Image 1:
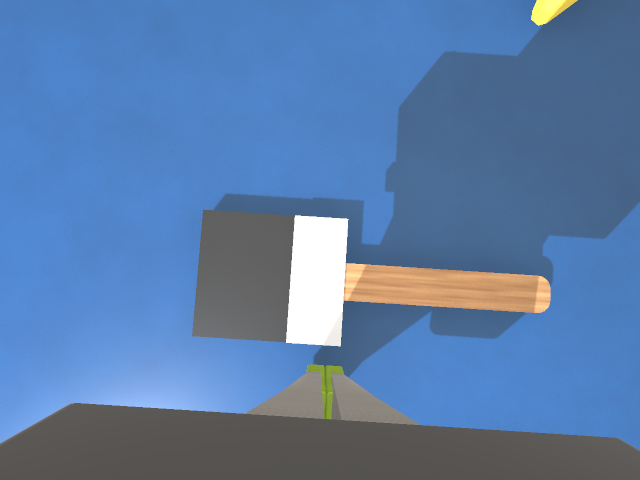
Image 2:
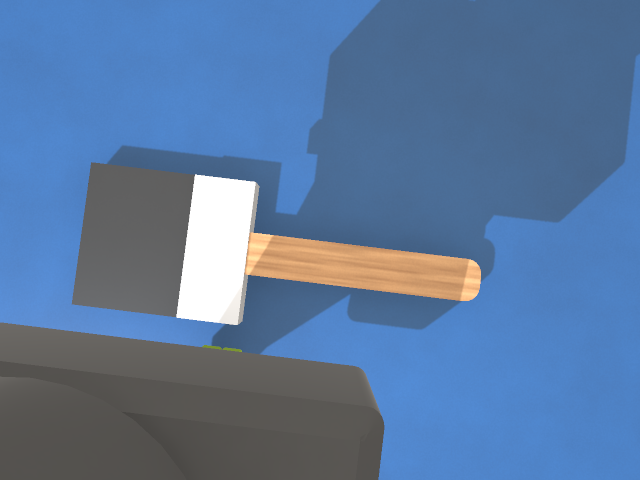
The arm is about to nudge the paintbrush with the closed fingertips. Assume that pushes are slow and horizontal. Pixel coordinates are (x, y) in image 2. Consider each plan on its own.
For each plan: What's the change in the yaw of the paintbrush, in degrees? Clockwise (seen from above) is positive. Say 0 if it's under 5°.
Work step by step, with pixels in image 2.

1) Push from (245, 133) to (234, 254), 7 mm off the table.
Center of mass: (234, 251)
The line of the push goes through the center of mass.
That leaves almost no lever to turn it.
Answer: 0

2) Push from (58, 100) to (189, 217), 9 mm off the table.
Center of mass: (234, 251)
Looking along the push, its line passes 2 mm right of the center of mass.
The fingertip meets that side 55° from head-on, so it slides along it, and the force ends up right of the center of mass.
That turns it counterclockwise.
Answer: -11

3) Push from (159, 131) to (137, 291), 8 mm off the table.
Center of mass: (234, 251)
Looking along the push, its line passes 39 mm right of the center of mass.
Pushing on the right turns it counterclockwise.
Answer: -32

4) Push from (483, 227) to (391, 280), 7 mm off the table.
Center of mass: (234, 251)
Looking along the push, its line passes 45 mm left of the center of mass.
Pushing on the left turns it clockwise.
Answer: 12

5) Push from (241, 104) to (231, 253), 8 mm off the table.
Center of mass: (234, 251)
Looking along the push, its line passes 1 mm right of the center of mass.
That leaves almost no lever to turn it.
Answer: 0
